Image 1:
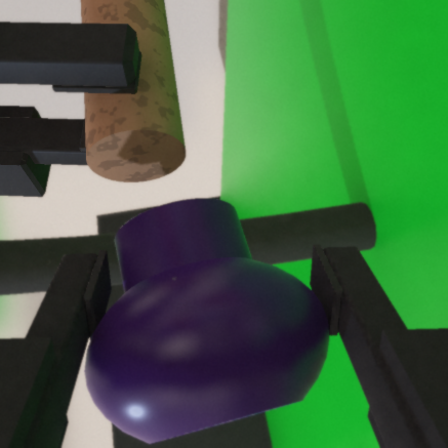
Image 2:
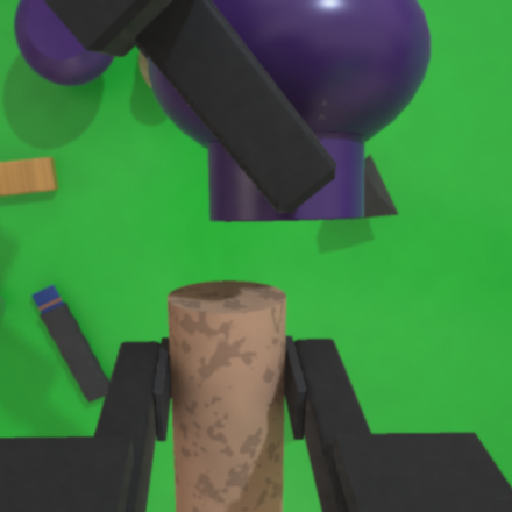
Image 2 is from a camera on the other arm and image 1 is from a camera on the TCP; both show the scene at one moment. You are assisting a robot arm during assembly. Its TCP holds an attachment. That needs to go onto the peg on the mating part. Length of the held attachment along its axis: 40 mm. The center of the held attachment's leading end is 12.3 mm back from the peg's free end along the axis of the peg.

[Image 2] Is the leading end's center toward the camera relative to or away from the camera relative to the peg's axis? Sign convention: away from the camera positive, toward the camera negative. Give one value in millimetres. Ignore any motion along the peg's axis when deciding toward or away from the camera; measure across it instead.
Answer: 7.2
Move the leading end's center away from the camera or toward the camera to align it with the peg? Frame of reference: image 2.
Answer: Toward
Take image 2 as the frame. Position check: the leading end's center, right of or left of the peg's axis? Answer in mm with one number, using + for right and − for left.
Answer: 10.4
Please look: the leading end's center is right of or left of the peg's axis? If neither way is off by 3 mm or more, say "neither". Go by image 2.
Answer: Right
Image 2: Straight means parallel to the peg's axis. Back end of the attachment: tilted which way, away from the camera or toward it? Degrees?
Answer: Away from the camera, 7°
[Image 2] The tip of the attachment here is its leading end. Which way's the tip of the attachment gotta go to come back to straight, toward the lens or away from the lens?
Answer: Away
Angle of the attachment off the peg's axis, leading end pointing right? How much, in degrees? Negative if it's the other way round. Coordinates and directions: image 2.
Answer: 1
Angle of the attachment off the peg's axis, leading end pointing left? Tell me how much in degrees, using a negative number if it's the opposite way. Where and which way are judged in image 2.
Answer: -1
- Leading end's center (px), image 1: (176, 228)
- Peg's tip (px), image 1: (137, 158)
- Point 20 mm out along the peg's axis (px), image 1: (145, 247)
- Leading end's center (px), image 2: (285, 219)
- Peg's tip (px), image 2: (226, 295)
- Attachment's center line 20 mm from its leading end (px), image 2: (284, 105)
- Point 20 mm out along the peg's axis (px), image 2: (225, 180)
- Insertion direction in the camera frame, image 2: [0.02, 0.97, 0.25]
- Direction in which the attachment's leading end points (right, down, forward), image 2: [0.03, 0.99, 0.13]
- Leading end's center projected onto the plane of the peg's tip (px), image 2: (284, 285)
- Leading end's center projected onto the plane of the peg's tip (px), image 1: (170, 179)
